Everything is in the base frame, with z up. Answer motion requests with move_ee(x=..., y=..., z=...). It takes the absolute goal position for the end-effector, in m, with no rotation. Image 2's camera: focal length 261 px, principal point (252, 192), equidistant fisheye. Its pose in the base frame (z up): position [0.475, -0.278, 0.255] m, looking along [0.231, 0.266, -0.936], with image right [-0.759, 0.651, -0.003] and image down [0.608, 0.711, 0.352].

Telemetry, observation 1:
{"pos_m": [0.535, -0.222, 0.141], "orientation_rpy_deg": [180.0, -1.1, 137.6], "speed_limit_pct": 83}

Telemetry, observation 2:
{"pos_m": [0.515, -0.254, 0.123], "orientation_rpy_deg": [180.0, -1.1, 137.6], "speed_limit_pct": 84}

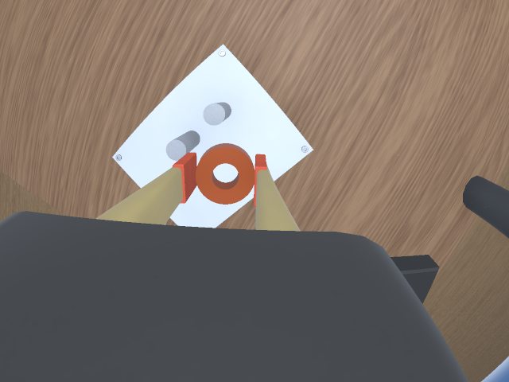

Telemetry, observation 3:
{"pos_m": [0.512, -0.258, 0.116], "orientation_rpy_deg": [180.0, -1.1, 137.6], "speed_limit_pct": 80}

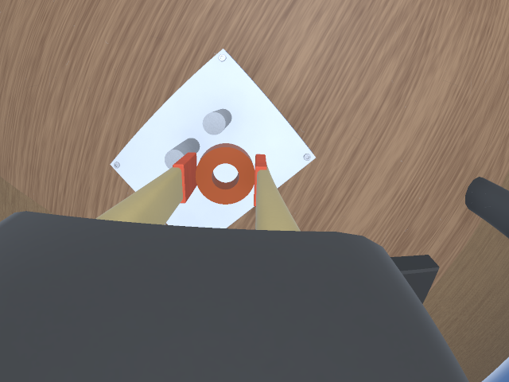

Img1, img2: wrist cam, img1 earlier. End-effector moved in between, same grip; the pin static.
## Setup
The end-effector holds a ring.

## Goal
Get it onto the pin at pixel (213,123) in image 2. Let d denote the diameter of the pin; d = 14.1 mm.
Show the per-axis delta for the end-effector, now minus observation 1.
[-0.023, -0.036, -0.025]

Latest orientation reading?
[180.0, -1.1, 137.6]

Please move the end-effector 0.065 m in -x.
move_ee(x=0.447, y=-0.258, z=0.116)
